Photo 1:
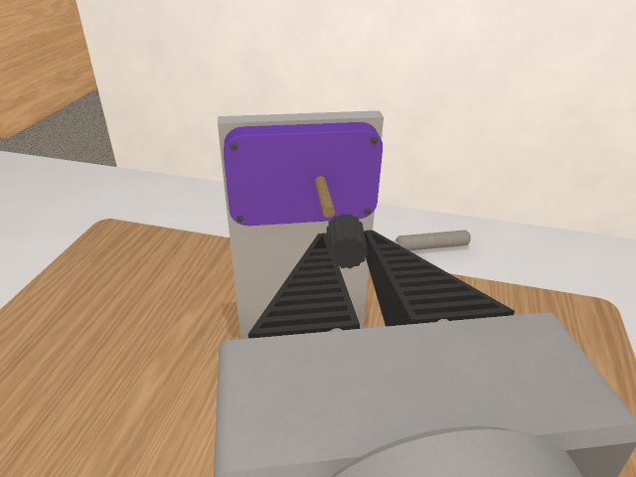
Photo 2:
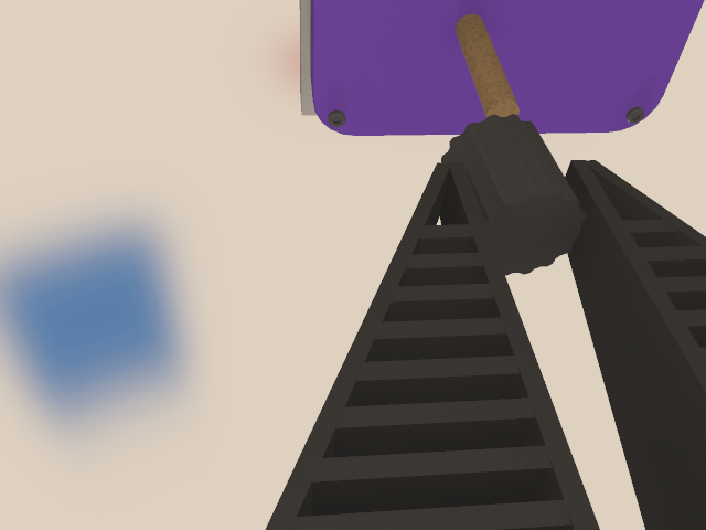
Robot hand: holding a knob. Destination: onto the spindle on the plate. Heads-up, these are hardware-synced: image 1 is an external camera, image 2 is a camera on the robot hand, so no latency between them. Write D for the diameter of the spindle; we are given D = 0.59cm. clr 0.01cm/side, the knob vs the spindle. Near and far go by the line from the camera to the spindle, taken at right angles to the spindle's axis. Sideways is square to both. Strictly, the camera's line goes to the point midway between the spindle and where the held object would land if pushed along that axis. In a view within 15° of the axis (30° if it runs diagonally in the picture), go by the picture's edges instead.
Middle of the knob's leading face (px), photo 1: x=344, y=228
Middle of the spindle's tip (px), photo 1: x=328, y=212
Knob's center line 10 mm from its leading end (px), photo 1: x=346, y=241
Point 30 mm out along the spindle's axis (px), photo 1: x=339, y=249
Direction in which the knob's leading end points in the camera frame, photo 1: [-0.04, -0.59, 0.81]
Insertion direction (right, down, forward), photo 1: [-0.13, -0.58, 0.80]
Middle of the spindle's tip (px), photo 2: x=502, y=113
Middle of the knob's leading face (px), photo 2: x=490, y=156
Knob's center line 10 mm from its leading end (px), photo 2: x=510, y=196
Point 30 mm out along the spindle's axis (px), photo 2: x=548, y=230
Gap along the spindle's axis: 13.4 mm
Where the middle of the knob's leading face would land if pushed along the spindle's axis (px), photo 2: x=474, y=109
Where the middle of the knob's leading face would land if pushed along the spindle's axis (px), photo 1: x=339, y=213

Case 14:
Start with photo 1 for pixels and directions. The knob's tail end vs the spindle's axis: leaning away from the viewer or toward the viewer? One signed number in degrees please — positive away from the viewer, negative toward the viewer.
-1

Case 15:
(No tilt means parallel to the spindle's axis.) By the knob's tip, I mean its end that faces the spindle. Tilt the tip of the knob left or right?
Left

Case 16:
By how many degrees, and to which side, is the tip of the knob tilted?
5° to the right

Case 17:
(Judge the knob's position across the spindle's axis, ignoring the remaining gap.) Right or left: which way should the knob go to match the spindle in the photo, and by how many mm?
Left, 5.0 mm

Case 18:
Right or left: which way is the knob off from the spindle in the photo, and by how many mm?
Right, 5.0 mm

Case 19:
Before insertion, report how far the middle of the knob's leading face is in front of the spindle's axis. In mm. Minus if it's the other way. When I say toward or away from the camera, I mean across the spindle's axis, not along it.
-2.4
